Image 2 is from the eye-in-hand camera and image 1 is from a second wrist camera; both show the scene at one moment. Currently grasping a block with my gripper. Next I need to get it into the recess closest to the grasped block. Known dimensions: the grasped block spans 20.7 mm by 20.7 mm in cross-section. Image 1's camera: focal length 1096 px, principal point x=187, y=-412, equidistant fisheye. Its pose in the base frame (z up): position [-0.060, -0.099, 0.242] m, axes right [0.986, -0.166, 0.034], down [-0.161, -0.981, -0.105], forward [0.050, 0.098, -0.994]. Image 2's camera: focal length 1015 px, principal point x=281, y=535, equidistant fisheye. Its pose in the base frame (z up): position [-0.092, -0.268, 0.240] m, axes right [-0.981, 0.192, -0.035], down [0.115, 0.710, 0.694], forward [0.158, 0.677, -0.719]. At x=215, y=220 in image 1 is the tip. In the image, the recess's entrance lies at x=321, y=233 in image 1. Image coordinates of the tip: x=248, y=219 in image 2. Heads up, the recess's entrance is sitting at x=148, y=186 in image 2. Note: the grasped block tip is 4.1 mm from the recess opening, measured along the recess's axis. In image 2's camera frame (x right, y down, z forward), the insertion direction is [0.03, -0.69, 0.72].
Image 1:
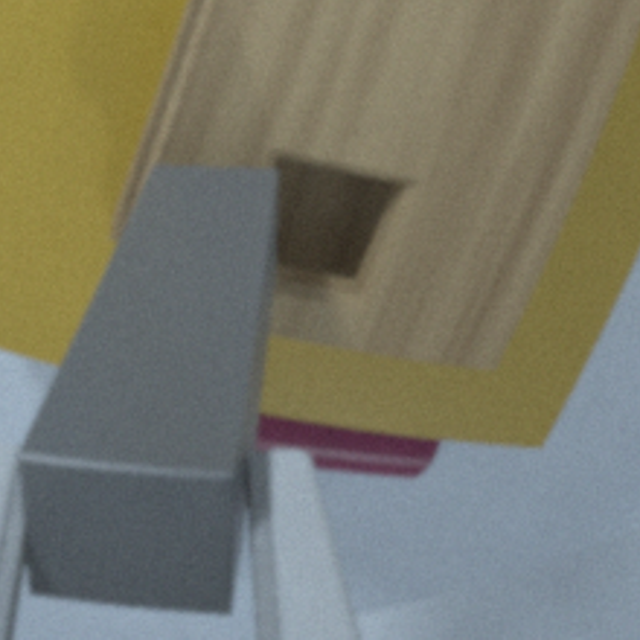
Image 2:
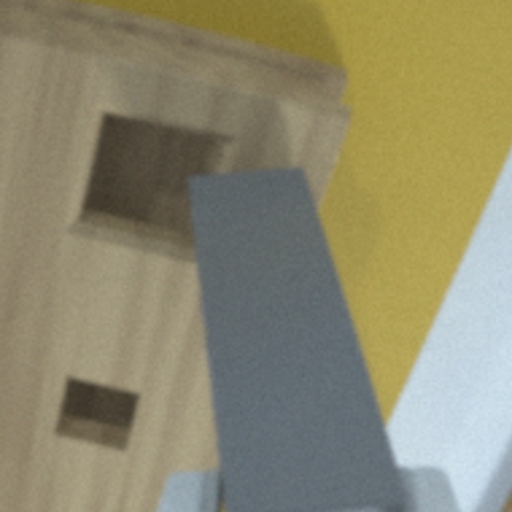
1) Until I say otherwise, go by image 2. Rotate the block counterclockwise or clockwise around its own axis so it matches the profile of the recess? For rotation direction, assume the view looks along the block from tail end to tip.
Clockwise

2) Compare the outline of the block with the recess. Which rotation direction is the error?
Counterclockwise

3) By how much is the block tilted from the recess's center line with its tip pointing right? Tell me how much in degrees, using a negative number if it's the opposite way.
-9
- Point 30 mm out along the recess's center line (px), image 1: x=350, y=318
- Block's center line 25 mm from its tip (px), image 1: x=198, y=285
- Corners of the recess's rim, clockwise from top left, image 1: x=279, y=159, x=408, y=188, x=361, y=300, x=234, y=273
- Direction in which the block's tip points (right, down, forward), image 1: [0.12, 0.16, 0.98]
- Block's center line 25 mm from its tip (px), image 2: x=262, y=291
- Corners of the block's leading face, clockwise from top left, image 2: x=191, y=177, x=300, y=168, x=301, y=259, x=199, y=269
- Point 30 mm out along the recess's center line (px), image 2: x=122, y=261
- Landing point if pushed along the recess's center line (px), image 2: x=249, y=210
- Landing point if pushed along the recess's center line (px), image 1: x=214, y=210
